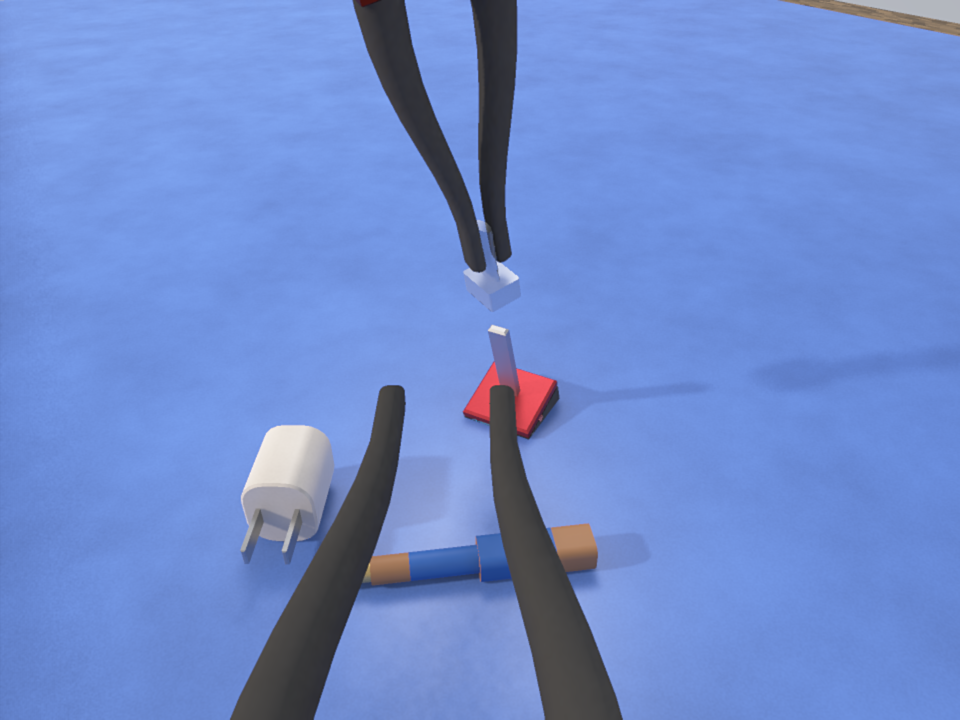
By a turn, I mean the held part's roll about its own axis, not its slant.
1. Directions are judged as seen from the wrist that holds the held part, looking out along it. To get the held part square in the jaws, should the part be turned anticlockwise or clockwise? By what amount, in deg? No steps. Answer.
Clockwise, 8°
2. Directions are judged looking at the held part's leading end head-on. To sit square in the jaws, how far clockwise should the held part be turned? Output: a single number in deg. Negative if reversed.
-8
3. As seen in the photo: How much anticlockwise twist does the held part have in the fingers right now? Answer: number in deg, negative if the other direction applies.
+8
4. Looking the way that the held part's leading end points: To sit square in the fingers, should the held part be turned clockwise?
Yes
